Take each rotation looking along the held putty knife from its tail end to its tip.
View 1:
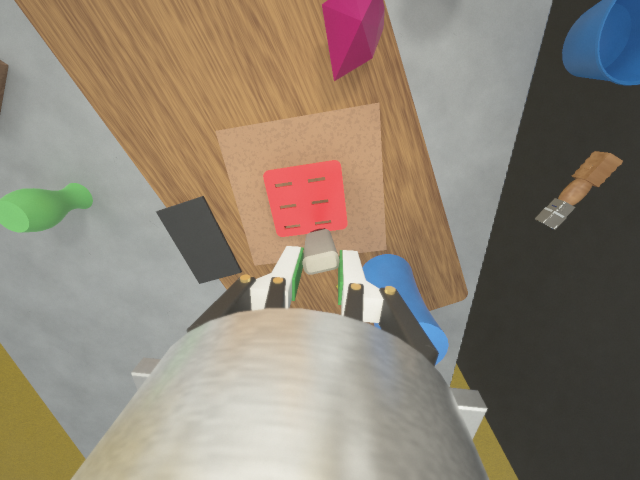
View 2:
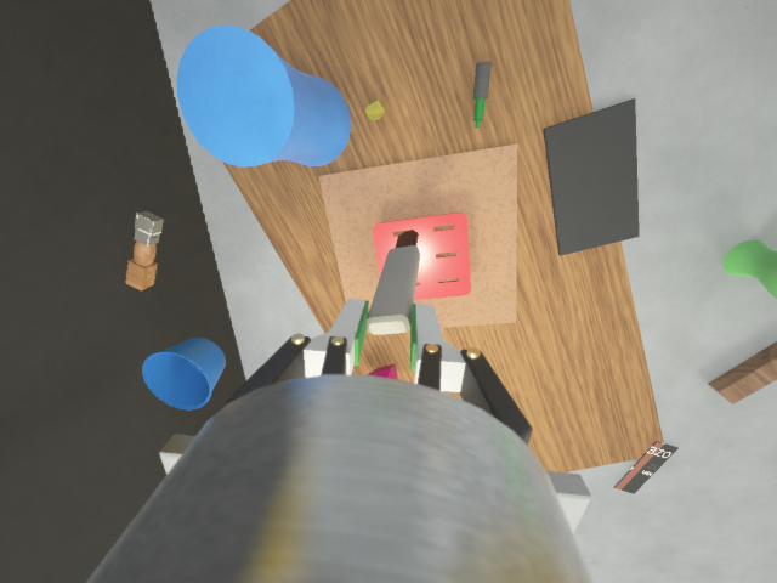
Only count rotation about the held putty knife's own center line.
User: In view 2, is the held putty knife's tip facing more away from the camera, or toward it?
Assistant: Away
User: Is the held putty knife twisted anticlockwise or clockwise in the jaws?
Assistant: Anticlockwise
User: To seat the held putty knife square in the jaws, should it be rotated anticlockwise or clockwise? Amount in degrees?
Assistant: Clockwise, 16 degrees
